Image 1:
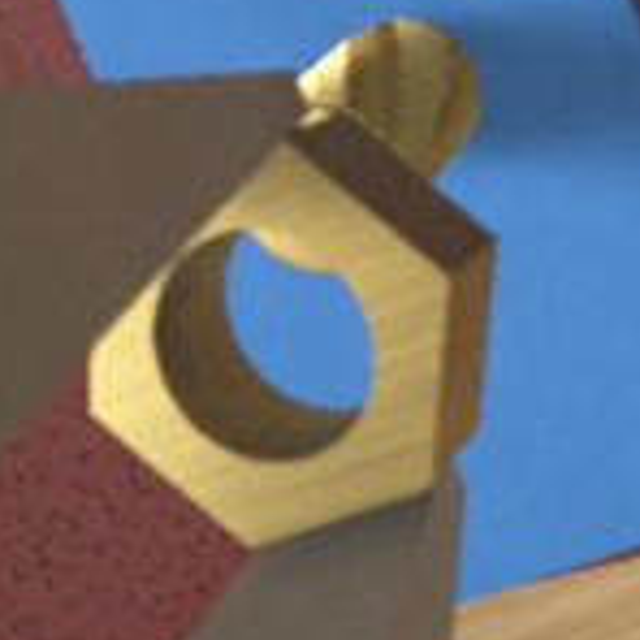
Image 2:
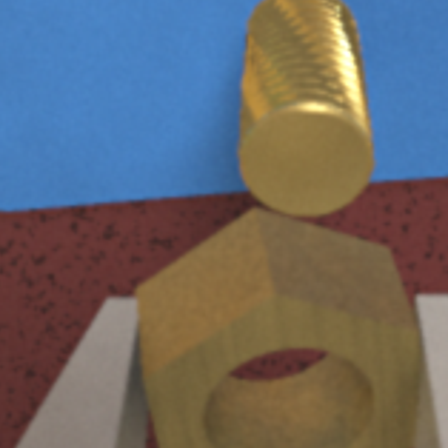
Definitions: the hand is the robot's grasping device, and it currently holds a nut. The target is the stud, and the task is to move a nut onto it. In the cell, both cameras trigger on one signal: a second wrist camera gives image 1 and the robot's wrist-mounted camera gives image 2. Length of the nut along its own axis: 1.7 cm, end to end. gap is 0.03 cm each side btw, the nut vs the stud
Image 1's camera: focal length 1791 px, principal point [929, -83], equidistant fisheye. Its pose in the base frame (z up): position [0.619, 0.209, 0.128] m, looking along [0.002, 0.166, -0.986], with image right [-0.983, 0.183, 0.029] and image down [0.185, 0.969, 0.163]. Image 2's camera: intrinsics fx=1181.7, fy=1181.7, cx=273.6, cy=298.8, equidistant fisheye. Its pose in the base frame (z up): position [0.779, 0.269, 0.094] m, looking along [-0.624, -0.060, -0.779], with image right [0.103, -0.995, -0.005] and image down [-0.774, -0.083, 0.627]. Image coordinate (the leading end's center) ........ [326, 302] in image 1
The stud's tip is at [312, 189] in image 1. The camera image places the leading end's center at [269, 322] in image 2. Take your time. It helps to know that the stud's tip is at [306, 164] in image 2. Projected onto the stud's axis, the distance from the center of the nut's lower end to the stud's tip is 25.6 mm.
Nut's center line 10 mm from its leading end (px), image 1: [289, 328]
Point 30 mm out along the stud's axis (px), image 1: [218, 289]
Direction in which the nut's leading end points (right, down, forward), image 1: [0.01, -0.02, 1.00]
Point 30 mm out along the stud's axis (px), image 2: [310, 295]
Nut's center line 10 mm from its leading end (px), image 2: [280, 374]
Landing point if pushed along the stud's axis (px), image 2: [271, 210]
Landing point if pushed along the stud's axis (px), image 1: [395, 215]
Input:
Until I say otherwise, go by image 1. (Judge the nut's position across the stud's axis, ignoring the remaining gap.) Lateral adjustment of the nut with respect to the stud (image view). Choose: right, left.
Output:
Left
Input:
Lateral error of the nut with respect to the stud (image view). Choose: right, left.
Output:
Right
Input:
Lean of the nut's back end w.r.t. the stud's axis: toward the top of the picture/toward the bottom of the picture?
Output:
Up
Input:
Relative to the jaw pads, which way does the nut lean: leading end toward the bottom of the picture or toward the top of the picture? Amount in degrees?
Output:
8° down
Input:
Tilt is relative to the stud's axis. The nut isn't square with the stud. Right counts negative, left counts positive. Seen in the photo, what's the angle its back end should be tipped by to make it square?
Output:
-2°
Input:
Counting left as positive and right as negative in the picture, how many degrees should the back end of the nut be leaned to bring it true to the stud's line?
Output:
-2°
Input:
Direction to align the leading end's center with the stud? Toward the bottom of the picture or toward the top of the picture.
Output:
Up
